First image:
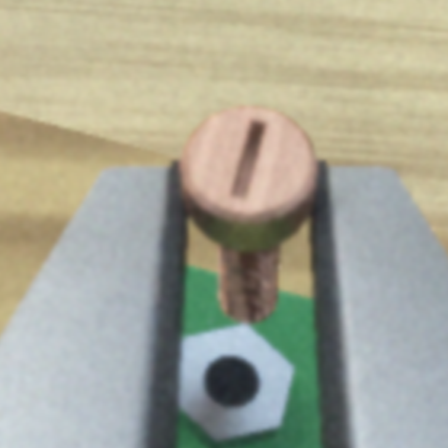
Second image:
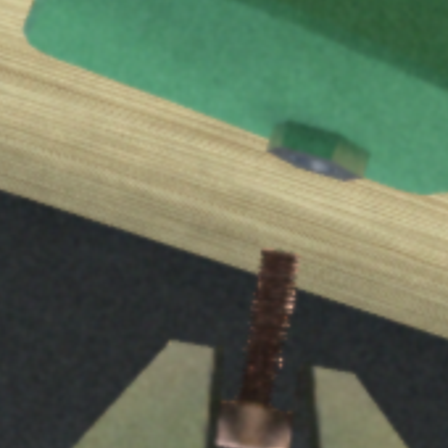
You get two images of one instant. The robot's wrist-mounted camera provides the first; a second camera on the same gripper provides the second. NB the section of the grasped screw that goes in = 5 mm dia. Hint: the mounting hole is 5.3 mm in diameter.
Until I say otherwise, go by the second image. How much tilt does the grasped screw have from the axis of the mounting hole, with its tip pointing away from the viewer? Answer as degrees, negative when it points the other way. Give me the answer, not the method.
+1
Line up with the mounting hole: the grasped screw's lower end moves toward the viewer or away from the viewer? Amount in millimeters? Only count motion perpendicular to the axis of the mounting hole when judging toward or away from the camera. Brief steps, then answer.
The second image: tip at (281, 252), mounting hole at (313, 164)
The first image: tip at (248, 299), mounting hole at (231, 381)
Let g be the gap along the axis, d the offset away from the second image's camera, and s the offset to the right in the second image
s ≈ -0.3 mm
In the second image it looks 10.9 mm out along the axis: 0.98 g + 0.18 d = 10.9
In the first image it looks 7.1 mm out along the axis: 0.41 g + 0.85 d - 0.32 s = 7.1
Solving: g = 10.5 mm, d = 3.2 mm
Answer: toward, 3.2 mm
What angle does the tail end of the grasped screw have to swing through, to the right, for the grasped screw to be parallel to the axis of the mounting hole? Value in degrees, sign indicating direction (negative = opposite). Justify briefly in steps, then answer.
Tip at (281, 252)
20 mm back along its center line: (251, 421)
If it were straight, that would be at (227, 415)
The difference has a component of 24.3 px to the right
At about 8.63 px/mm, that's 24.3 / 8.63 = 2.8 mm
Its tail end leans asin(2.8 / 20) = 8° that way, so its tip points to the left
Answer: -8
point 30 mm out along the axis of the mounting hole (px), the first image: (285, 215)
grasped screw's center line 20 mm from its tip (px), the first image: (248, 181)
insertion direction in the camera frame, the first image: [-0.14, 0.46, 0.88]
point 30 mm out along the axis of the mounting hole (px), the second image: (231, 413)
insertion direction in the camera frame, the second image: [0.31, -0.95, 0.03]
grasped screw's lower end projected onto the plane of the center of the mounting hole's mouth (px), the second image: (309, 168)
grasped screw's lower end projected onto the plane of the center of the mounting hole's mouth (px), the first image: (233, 350)
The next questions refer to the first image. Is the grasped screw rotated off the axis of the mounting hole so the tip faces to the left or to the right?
right
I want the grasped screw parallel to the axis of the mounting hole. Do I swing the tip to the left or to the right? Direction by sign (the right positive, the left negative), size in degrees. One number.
-7
